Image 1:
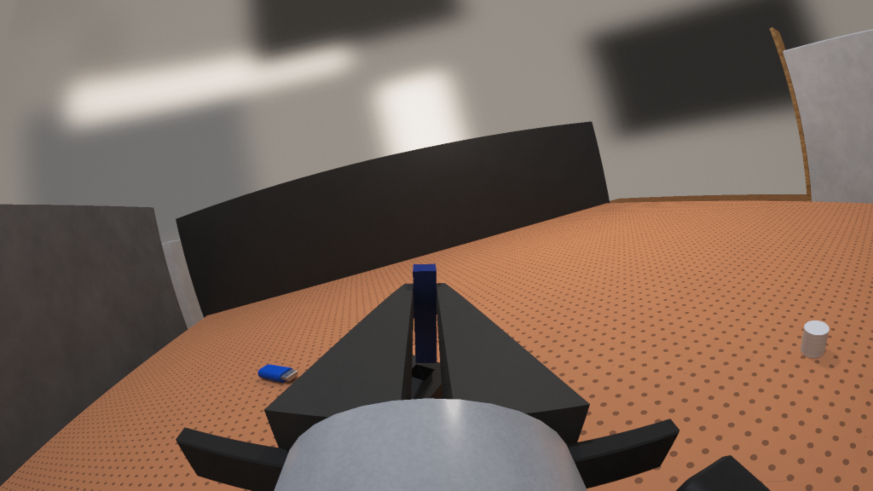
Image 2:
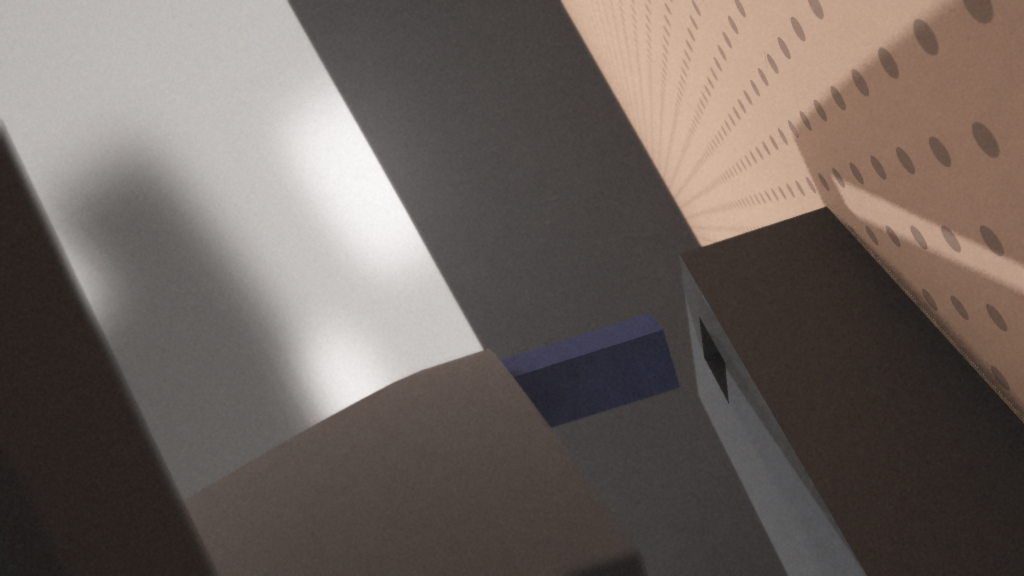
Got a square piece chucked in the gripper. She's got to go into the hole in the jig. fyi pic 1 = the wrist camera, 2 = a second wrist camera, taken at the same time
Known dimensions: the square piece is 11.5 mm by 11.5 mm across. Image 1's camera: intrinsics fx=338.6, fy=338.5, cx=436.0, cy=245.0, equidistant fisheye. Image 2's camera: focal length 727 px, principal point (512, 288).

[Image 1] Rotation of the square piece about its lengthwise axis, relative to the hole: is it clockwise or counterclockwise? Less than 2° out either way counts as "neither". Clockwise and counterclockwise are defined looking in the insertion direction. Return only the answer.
Counterclockwise
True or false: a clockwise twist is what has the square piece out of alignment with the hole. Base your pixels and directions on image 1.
False
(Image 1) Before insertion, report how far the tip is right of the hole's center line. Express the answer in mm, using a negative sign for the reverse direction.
+3.4
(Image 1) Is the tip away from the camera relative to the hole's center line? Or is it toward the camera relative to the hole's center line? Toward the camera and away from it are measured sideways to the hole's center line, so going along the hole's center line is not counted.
Away
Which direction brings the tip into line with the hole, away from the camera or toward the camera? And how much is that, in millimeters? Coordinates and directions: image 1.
Toward, 3.9 mm
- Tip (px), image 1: (426, 357)
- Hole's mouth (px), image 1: (420, 372)
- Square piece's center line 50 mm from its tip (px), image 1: (424, 273)
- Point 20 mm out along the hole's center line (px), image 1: (419, 342)
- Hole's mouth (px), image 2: (713, 359)
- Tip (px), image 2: (664, 348)
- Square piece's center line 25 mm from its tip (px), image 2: (536, 389)
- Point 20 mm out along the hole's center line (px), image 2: (608, 393)
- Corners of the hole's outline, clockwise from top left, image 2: (698, 315), (725, 362), (729, 404), (704, 357)
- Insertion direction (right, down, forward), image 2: [0.95, -0.31, -0.03]
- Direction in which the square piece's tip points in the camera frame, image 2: [0.95, -0.31, -0.05]
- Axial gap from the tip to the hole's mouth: 7.4 mm
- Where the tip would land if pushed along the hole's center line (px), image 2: (702, 336)
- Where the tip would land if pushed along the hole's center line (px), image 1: (426, 368)
